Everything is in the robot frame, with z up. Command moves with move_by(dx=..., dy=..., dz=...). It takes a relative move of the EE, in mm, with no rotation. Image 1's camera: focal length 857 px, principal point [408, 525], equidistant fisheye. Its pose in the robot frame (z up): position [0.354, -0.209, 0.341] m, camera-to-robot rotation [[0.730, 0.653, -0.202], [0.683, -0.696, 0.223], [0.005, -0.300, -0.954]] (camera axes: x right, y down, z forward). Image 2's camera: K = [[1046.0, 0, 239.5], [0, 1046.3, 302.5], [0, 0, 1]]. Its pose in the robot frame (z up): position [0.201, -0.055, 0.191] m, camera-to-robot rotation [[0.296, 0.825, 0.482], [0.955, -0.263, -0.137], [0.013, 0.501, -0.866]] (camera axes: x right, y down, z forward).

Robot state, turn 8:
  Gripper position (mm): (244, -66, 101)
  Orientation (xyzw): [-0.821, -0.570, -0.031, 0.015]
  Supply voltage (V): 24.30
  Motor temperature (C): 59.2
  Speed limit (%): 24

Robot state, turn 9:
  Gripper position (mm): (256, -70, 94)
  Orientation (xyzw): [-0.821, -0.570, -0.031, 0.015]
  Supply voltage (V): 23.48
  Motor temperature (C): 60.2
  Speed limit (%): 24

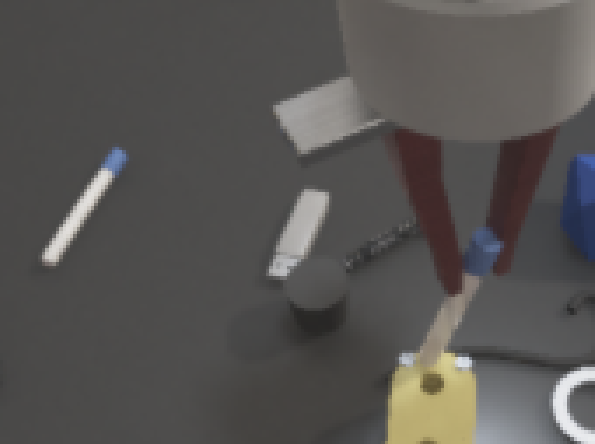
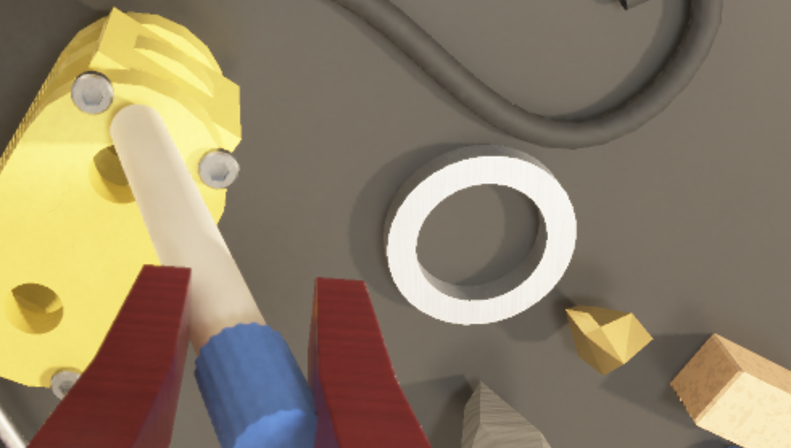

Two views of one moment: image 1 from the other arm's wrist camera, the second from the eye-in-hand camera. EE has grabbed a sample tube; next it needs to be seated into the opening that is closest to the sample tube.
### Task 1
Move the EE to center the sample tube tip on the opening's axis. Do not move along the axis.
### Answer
move_by(dx=7, dy=-5, dz=0)
